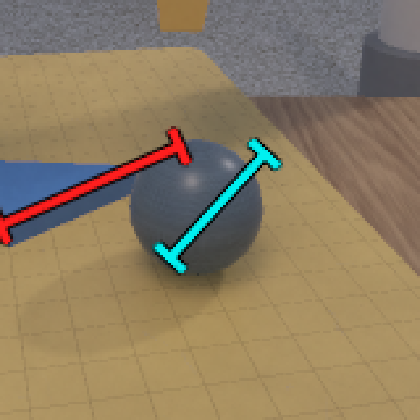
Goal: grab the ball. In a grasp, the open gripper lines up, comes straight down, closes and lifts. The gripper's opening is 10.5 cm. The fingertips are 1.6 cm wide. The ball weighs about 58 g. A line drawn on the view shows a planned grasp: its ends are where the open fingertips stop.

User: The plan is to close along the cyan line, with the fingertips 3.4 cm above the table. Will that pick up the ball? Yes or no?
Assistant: Yes
